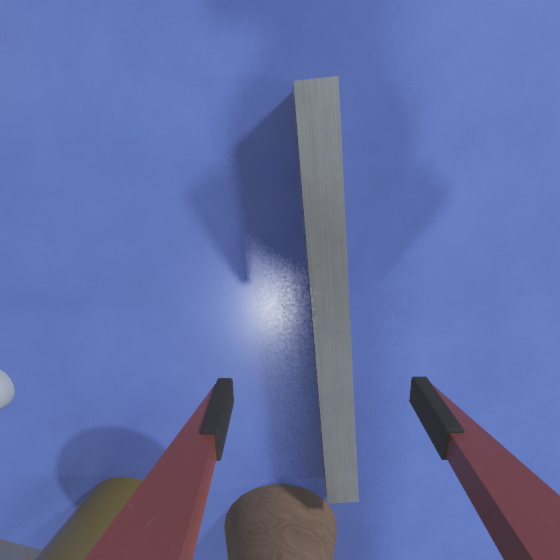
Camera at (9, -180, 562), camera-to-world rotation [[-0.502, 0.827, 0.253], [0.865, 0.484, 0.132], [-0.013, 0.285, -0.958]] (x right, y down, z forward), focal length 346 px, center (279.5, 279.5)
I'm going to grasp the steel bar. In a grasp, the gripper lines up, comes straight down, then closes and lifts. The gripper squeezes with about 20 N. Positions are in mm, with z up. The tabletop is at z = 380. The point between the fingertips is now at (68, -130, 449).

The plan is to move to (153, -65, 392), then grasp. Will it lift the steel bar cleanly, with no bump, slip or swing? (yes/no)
no

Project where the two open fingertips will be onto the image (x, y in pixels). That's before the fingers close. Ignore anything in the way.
(274, 483) and (381, 483)

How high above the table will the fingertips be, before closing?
12 mm

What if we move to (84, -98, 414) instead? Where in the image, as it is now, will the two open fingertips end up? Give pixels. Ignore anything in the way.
(285, 402) and (418, 400)

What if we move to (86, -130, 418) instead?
(225, 379) and (364, 378)

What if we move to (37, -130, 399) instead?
(277, 283) and (413, 281)

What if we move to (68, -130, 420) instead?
(242, 353) and (387, 351)
